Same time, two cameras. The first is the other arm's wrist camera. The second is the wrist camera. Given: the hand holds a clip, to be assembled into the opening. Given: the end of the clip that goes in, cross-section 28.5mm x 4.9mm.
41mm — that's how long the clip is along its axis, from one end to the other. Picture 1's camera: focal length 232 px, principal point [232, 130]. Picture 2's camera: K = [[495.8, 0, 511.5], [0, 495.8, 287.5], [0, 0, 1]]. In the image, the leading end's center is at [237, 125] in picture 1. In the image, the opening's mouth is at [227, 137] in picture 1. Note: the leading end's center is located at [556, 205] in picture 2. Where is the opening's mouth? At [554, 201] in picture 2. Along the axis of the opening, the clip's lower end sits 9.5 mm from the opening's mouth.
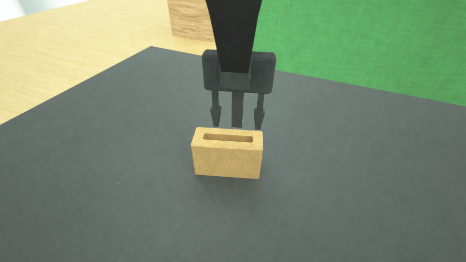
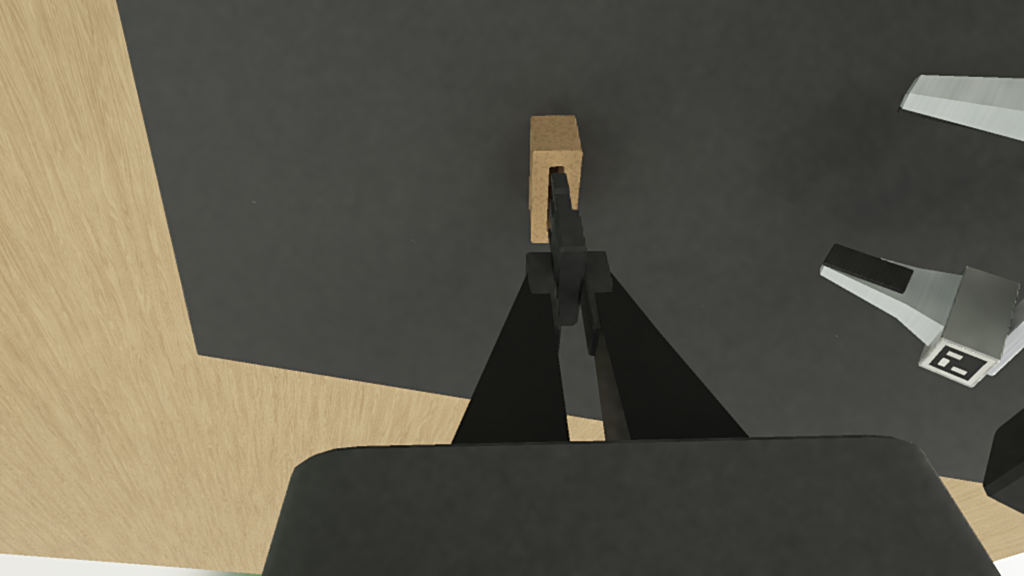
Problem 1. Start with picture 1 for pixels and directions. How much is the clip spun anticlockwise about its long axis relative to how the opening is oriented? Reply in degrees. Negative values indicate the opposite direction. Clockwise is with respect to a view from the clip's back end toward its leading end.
-1
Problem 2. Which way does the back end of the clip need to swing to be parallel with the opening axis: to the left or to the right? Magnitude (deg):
0 deg
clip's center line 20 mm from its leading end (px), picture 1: [237, 94]
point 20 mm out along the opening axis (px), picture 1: [227, 109]
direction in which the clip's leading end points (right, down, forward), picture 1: [-0.01, 0.75, 0.66]
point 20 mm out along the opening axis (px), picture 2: [558, 236]
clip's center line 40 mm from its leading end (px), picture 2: [568, 289]
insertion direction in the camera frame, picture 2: [0.00, -0.72, 0.70]
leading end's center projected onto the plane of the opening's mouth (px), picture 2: [554, 189]
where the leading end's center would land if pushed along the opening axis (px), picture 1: [236, 138]
